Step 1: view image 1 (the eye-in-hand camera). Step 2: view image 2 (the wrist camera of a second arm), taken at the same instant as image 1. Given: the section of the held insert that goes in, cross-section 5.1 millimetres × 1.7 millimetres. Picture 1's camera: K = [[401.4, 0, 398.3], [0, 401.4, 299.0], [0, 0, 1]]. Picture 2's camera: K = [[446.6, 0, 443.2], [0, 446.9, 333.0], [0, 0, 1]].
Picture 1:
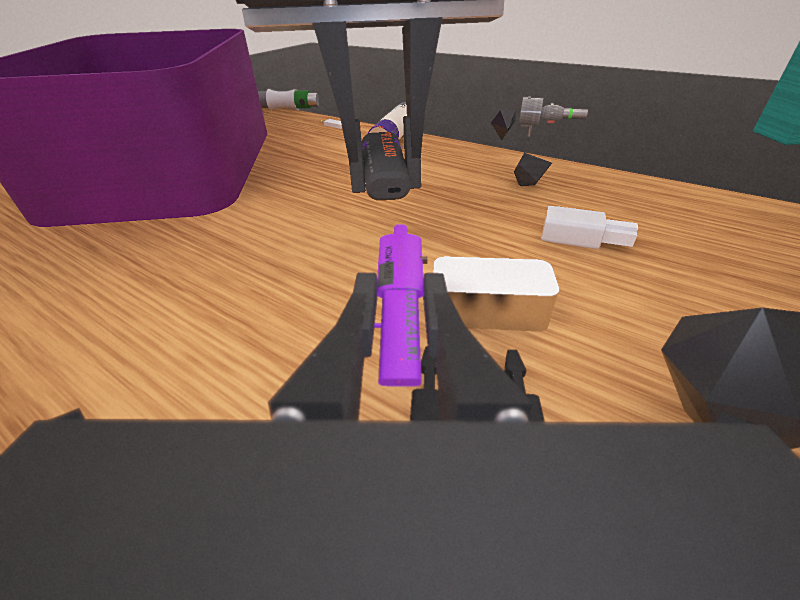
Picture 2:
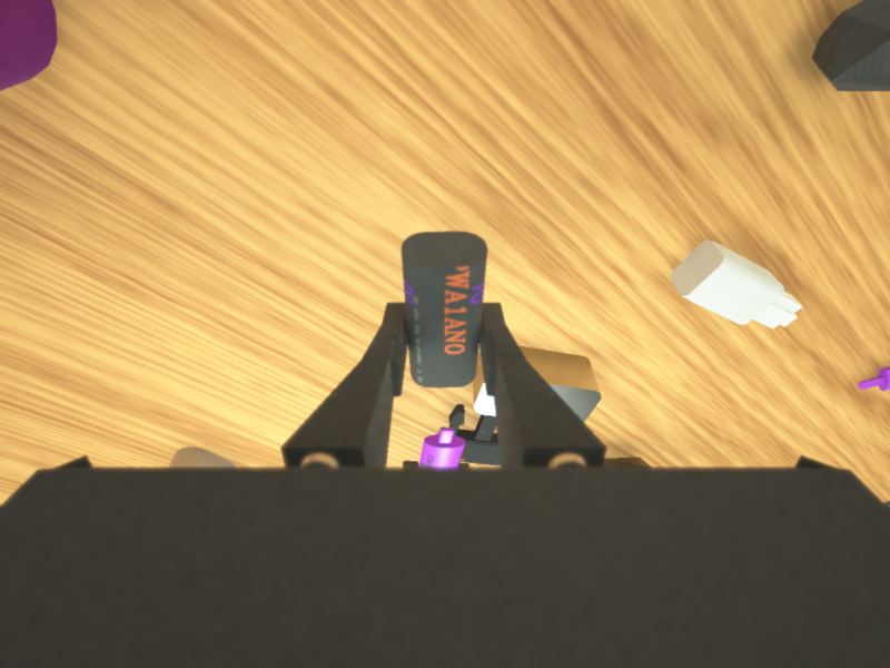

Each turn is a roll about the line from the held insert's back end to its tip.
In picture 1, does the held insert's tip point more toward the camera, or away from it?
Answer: away
